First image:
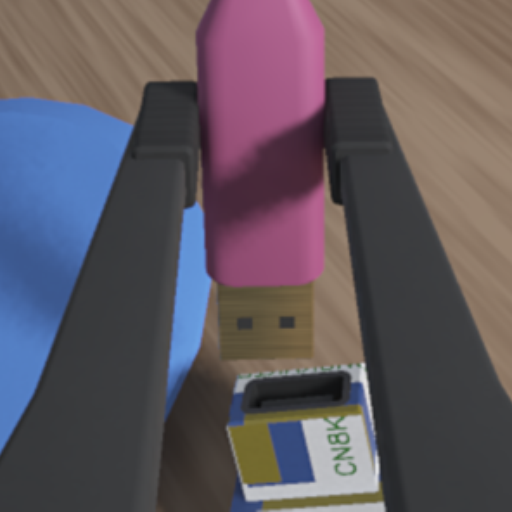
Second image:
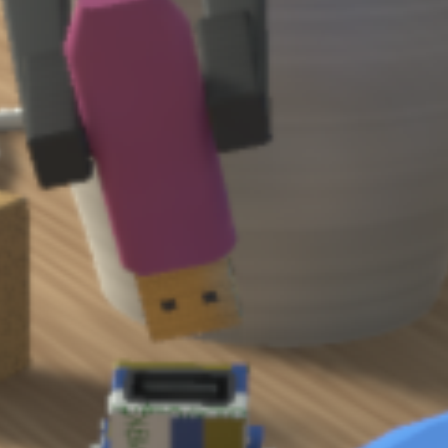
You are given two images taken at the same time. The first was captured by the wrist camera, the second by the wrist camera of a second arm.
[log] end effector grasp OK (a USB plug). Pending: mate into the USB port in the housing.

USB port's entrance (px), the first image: [296, 392]
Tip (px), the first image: [266, 349]
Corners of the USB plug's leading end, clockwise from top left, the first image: [220, 340], [312, 337], [314, 359], [219, 361]
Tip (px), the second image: [196, 323]
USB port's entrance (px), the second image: [179, 386]
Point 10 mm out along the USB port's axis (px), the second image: [179, 327]
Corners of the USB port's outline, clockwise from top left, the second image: [132, 372], [229, 375], [227, 401], [130, 398]
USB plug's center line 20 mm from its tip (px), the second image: [166, 201]
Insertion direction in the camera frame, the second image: [0.04, 0.67, 0.74]
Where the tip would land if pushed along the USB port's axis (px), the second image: [196, 375]
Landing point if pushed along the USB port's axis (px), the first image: [279, 404]

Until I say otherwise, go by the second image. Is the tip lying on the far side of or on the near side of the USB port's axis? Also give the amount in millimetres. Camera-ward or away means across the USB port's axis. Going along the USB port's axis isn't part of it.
2 mm to the far side

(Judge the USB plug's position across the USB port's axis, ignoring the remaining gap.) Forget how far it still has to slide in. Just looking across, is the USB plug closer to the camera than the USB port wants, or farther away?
farther away

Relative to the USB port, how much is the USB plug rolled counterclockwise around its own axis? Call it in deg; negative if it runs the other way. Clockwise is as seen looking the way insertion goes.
7

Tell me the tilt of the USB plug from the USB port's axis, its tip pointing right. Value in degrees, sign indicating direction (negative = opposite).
10

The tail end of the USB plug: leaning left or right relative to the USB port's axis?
Left

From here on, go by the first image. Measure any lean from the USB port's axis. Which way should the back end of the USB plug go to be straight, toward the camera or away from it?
Away from the camera, by 2°.

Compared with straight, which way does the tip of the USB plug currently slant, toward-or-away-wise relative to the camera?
Away from the camera
